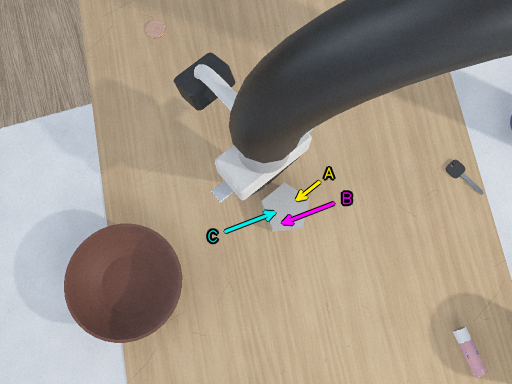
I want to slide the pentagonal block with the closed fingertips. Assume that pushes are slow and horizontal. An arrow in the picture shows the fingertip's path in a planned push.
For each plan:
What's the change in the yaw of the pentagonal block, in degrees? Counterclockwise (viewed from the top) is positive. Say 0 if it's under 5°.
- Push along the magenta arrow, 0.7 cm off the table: -36
